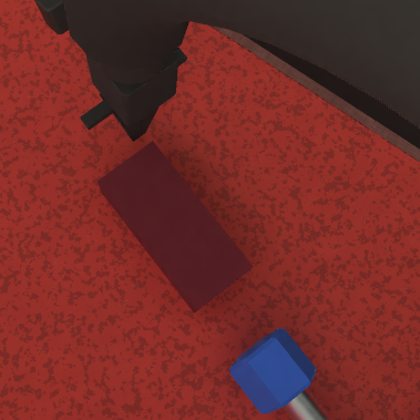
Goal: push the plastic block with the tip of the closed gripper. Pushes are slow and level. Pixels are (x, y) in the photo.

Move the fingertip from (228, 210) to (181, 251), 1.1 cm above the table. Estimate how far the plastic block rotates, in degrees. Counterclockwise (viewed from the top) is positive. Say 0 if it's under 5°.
-31
